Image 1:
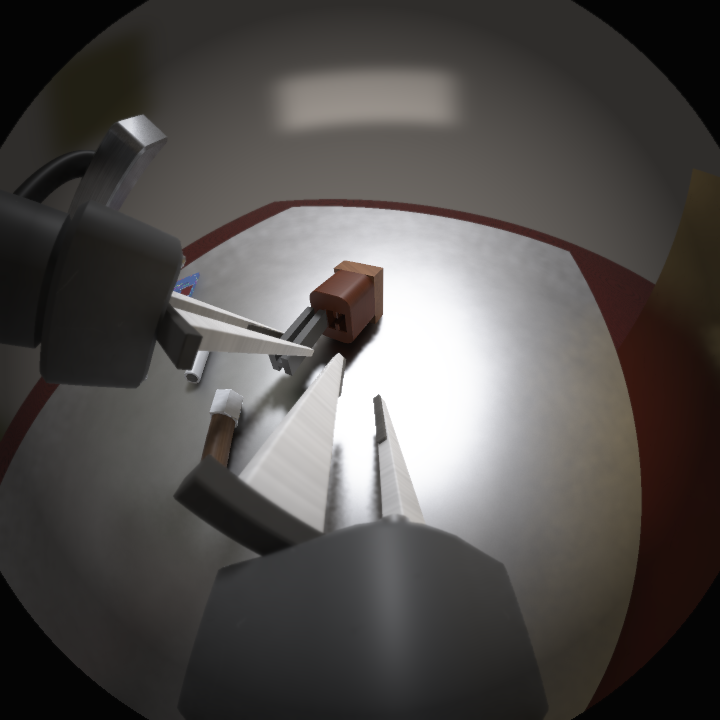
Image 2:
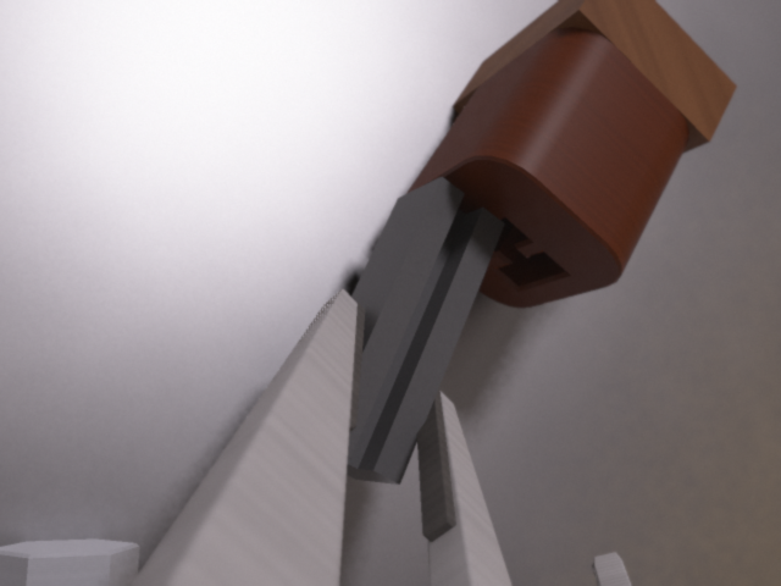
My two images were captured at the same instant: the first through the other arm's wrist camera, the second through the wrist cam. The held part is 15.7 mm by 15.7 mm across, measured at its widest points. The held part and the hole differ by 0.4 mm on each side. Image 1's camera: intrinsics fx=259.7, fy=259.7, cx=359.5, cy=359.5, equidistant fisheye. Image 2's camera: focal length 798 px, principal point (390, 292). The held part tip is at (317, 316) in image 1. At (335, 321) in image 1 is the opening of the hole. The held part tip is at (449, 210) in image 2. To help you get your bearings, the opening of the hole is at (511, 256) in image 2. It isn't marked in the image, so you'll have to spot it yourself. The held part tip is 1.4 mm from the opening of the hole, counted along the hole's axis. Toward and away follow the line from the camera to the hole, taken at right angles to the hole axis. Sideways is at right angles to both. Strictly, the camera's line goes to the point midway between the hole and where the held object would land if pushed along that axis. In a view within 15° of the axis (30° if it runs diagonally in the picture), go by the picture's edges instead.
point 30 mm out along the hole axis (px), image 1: (311, 346)
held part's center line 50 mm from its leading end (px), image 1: (282, 362)
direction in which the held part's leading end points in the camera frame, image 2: [0.38, -0.85, 0.37]
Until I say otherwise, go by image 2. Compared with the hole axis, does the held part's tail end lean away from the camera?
yes
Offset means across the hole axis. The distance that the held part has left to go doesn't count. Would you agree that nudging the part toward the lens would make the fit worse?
Yes
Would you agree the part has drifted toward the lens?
Yes
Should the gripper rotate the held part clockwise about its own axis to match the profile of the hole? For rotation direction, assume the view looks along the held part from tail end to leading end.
no
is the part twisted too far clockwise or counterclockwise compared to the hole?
clockwise
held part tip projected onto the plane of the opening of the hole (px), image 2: (453, 205)
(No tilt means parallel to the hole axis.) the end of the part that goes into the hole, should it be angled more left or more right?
right
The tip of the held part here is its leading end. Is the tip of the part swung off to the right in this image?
No.
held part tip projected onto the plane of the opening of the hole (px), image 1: (318, 315)
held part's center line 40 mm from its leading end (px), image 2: (369, 396)
